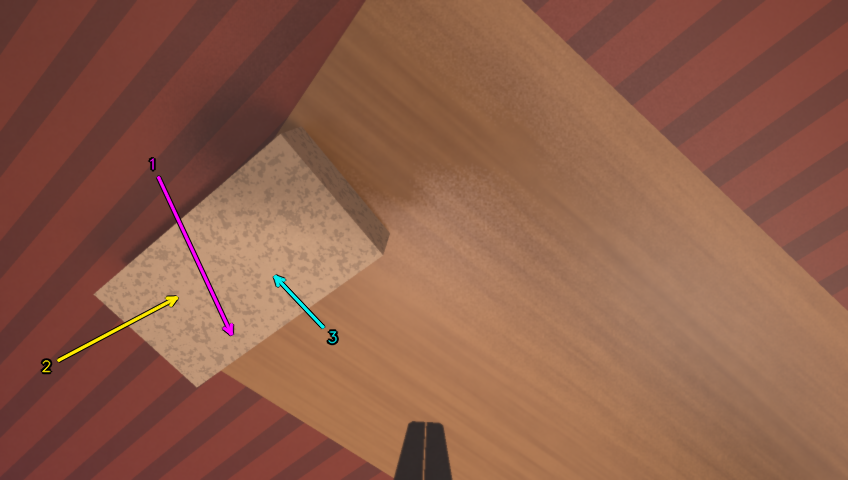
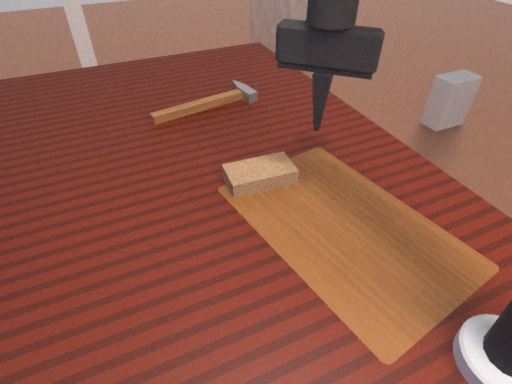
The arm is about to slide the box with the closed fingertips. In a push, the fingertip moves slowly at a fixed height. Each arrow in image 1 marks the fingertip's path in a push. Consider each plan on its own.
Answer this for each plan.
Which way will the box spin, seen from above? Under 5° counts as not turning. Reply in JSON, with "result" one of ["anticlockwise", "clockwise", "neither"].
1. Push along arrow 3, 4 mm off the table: {"result": "neither"}
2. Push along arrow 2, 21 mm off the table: {"result": "neither"}
